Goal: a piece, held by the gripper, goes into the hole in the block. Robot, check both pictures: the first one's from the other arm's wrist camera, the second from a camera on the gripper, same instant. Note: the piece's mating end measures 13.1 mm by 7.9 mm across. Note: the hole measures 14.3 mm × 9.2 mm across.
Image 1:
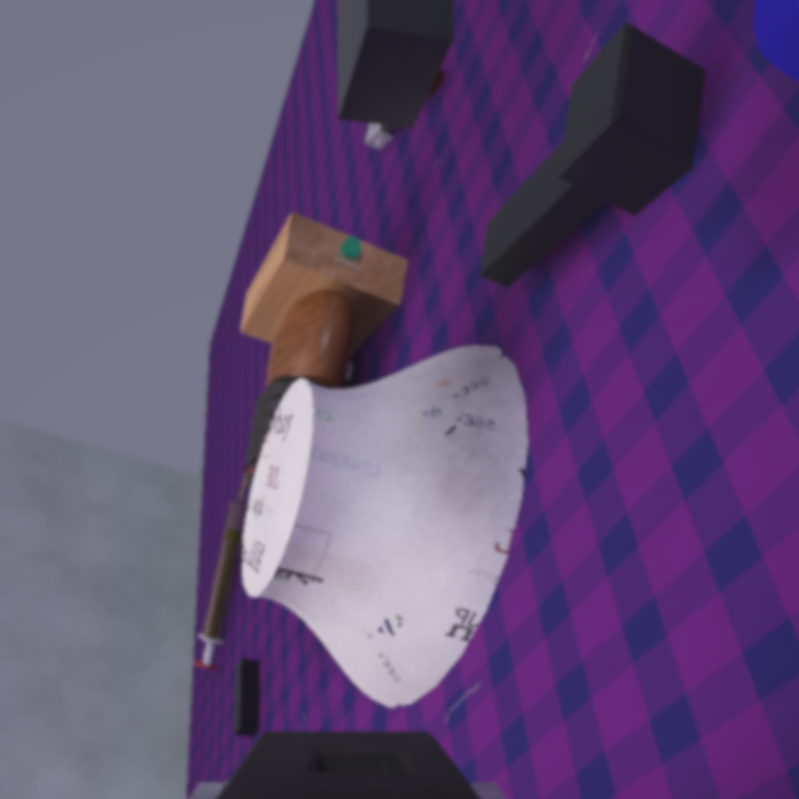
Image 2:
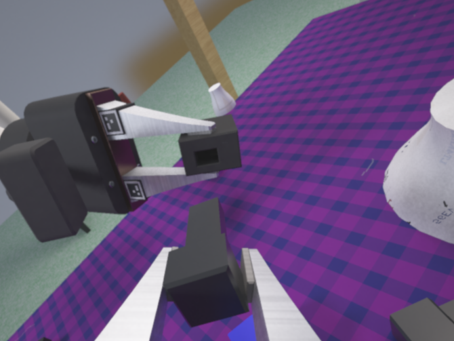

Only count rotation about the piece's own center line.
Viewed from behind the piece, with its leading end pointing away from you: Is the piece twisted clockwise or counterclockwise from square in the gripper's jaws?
counterclockwise
